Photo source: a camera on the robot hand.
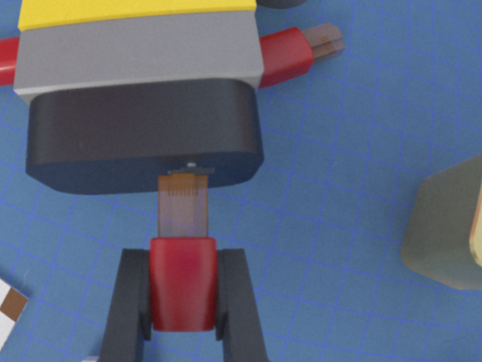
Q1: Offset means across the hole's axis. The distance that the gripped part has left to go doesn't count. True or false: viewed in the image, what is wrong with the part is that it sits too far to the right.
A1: False

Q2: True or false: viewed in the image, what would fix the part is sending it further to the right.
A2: True

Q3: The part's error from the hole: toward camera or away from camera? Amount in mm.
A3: Toward camera, 5.5 mm.

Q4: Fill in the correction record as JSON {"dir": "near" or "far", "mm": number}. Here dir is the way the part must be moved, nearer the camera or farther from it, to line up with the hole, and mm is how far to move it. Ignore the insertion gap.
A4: {"dir": "far", "mm": 5.5}

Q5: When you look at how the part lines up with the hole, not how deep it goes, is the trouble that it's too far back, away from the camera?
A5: No

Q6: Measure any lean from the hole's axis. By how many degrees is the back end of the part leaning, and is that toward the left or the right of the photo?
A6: 3°, toward the left.

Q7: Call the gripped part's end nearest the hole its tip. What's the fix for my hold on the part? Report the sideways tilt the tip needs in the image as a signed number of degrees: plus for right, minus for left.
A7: -3°

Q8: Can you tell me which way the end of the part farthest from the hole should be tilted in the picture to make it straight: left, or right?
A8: Right
